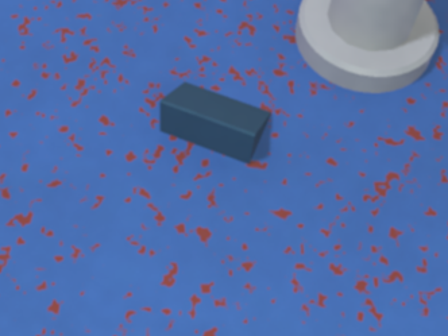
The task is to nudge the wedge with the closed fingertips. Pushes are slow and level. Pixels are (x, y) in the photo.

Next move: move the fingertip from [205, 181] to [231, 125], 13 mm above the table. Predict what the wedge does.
It slides, and turns counterclockwise by about 25° (seen from above).
